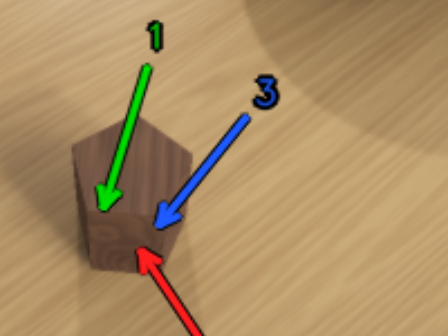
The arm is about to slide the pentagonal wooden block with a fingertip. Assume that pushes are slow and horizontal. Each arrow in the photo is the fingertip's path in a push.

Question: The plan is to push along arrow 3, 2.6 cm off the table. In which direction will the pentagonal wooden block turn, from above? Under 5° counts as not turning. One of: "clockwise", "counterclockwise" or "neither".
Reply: clockwise
